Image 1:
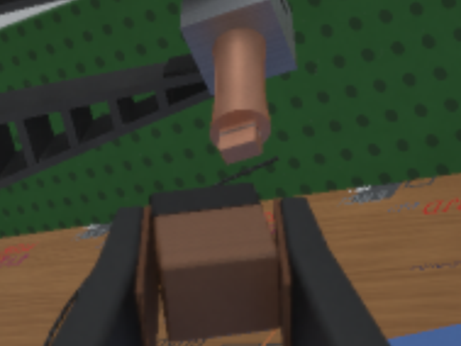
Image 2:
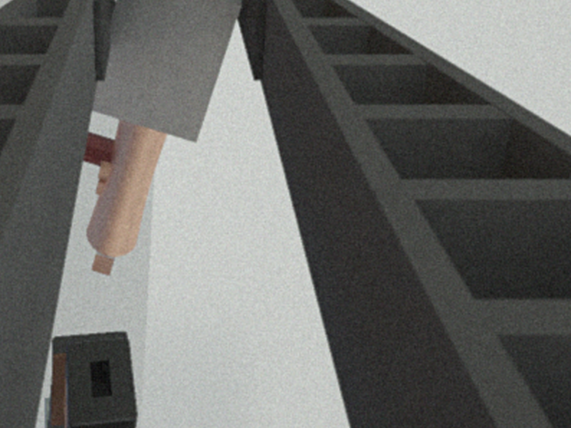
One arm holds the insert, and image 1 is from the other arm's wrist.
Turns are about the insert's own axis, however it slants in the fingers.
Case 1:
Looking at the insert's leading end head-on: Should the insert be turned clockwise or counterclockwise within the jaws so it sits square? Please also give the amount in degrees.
Clockwise, 8.2°
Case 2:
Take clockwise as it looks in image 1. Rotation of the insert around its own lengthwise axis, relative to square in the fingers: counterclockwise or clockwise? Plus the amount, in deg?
Counterclockwise, 8.2°
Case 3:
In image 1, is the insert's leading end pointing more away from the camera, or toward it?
Toward
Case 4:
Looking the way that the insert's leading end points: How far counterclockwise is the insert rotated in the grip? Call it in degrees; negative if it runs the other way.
-8.2
